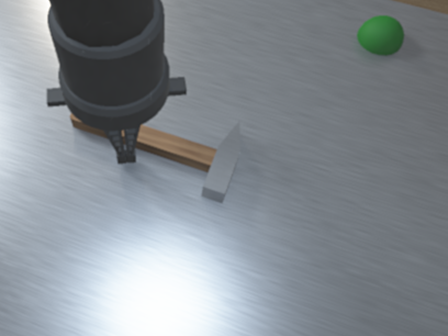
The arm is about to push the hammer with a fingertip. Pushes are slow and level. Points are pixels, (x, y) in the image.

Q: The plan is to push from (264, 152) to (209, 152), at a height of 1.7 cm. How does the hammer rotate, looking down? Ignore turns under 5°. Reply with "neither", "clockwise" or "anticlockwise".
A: anticlockwise
